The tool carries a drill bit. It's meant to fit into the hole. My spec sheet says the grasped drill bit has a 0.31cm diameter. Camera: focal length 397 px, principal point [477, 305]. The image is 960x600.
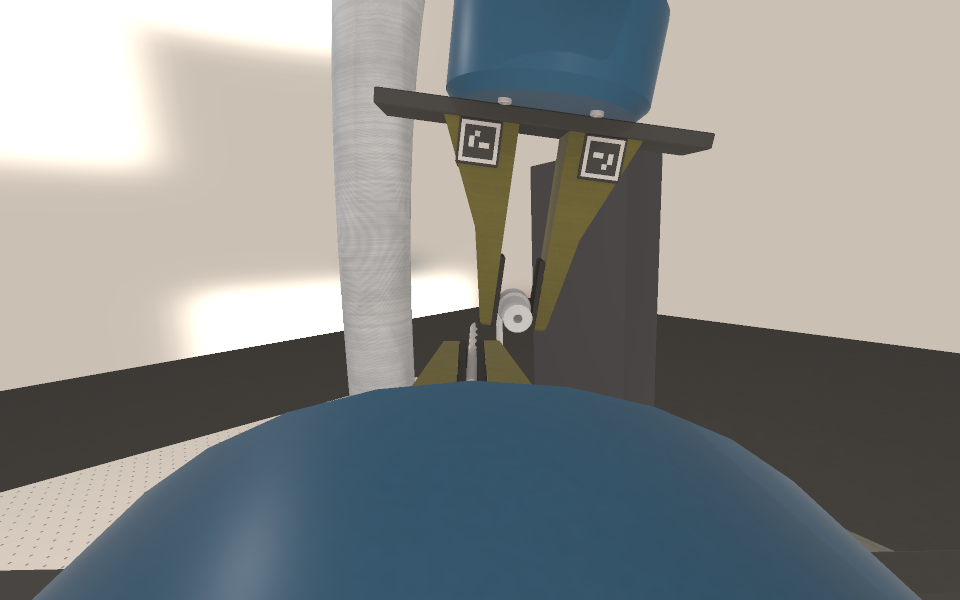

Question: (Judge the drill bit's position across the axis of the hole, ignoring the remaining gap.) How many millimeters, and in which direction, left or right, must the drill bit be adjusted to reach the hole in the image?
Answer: 18.5 mm, right

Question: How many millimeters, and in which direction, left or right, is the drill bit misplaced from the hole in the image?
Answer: 18.5 mm, left

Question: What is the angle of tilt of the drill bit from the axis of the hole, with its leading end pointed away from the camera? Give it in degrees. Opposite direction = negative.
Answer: 3

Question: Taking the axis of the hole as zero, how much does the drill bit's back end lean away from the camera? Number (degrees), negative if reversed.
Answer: -3

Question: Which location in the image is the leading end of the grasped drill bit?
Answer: [473, 325]

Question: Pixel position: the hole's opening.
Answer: [517, 319]

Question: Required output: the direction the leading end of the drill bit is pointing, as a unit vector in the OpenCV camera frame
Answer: [0.00, -0.22, 0.97]

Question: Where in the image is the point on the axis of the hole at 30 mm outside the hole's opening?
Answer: [527, 345]

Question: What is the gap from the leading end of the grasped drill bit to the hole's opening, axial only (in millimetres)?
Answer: 1.5

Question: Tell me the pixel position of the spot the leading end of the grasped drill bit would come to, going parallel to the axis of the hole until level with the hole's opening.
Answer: [473, 324]

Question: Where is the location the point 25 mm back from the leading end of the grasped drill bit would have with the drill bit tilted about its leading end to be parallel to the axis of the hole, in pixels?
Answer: [474, 348]
